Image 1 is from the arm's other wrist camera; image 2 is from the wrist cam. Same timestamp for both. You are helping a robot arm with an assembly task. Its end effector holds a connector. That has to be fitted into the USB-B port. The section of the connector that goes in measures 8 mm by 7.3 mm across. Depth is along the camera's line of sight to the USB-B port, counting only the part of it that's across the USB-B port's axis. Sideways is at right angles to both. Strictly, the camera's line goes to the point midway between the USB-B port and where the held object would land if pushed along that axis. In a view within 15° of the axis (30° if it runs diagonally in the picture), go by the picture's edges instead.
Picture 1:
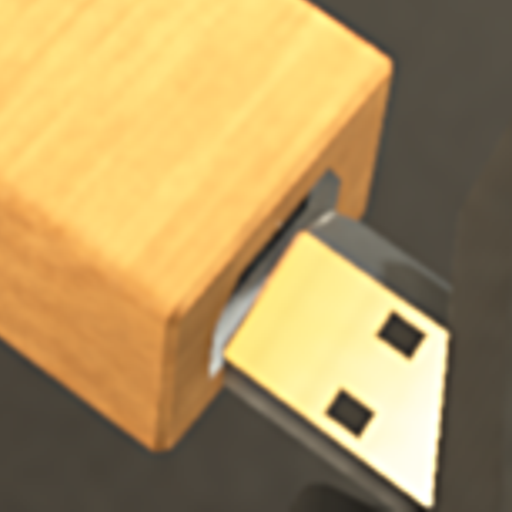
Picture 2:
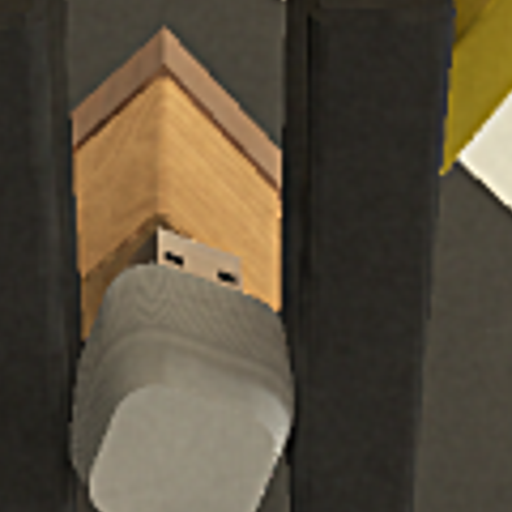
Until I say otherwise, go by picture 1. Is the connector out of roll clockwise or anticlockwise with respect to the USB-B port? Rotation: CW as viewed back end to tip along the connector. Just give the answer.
Anticlockwise

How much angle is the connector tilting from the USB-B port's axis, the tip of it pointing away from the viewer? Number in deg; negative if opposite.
0

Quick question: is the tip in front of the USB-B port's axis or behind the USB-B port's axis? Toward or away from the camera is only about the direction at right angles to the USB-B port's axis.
In front

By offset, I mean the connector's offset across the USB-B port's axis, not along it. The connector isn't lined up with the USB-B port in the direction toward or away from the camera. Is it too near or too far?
Too near
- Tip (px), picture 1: (279, 294)
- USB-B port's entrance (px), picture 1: (278, 262)
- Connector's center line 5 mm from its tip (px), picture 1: (378, 366)
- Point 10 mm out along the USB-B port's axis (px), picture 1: (469, 399)
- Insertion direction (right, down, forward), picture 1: [-0.82, -0.51, 0.25]
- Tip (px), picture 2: (179, 291)
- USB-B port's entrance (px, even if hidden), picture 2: (160, 356)
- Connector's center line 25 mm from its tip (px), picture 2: (182, 439)
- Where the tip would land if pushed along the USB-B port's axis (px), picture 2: (179, 282)
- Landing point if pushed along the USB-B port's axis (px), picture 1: (241, 267)

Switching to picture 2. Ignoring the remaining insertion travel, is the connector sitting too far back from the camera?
No.

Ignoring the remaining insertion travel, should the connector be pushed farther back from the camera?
Yes.
